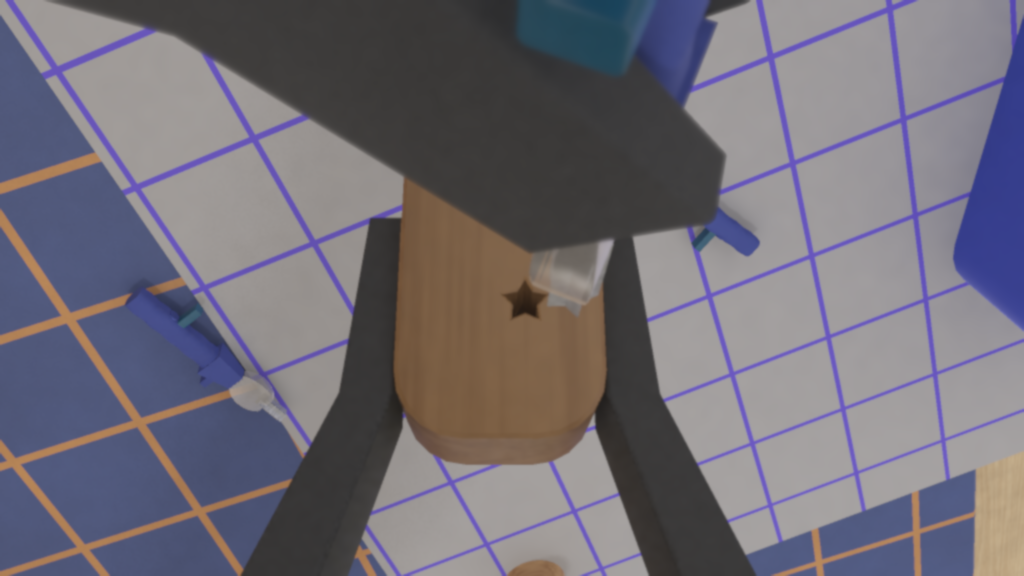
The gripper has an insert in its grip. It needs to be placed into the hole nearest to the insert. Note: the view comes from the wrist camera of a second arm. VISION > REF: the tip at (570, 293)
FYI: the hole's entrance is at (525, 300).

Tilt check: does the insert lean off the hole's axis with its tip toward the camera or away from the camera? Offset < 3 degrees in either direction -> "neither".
neither
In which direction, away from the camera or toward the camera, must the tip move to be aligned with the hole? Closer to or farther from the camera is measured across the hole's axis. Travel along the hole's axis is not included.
away
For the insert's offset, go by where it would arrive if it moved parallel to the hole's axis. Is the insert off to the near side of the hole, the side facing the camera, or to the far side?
near
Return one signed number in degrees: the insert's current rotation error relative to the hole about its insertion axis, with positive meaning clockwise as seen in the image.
22
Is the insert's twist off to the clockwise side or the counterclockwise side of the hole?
clockwise
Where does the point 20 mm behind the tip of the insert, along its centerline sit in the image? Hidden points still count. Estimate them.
(591, 195)
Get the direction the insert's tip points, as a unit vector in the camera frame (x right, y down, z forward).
[-0.02, 0.39, 0.92]
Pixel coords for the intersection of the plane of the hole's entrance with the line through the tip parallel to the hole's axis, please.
(554, 364)
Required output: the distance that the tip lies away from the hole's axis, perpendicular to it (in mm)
9.2
